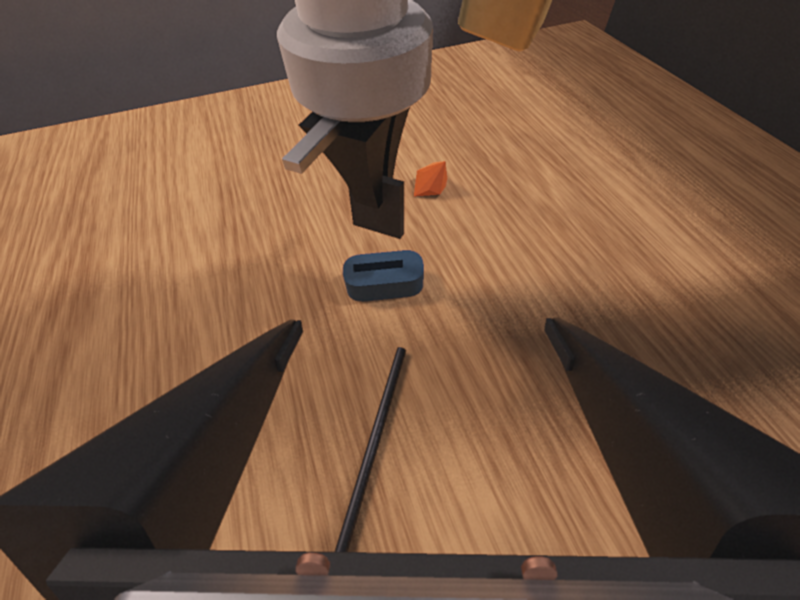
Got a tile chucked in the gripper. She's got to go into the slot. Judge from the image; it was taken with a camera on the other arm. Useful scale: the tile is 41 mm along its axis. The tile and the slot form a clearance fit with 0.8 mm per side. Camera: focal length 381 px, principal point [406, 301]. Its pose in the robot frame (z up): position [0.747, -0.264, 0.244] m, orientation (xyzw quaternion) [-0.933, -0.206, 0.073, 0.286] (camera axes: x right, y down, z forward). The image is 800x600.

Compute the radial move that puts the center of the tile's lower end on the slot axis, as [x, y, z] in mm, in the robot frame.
[-0.7, -4.6, 0.0]
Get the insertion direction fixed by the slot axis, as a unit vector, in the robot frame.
[0.00, 0.00, -1.00]
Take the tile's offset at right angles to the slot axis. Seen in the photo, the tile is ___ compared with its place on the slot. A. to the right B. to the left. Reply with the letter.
A
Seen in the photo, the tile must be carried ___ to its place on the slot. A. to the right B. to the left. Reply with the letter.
B
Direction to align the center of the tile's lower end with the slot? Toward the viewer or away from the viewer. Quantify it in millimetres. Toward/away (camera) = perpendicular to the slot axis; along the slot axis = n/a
3.5 mm toward
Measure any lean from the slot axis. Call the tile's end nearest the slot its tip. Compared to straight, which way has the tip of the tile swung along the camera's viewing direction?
Toward the camera
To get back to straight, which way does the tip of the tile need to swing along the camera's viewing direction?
Away from the camera
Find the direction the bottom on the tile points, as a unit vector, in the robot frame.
[0.02, -0.10, -1.00]
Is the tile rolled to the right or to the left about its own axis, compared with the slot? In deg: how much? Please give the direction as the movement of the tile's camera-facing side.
30° left
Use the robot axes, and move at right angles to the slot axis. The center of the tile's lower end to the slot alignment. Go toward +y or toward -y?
-y
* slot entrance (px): [378, 265]
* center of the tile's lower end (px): [378, 229]
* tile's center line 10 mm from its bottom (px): [377, 218]
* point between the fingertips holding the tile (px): [374, 196]
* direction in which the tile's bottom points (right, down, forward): [-0.01, 0.64, 0.77]
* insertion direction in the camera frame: [0.02, 0.56, 0.83]
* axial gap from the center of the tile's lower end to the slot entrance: 34.3 mm
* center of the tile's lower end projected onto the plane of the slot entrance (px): [381, 261]
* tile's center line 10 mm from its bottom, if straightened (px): [377, 218]
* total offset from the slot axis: 4.7 mm
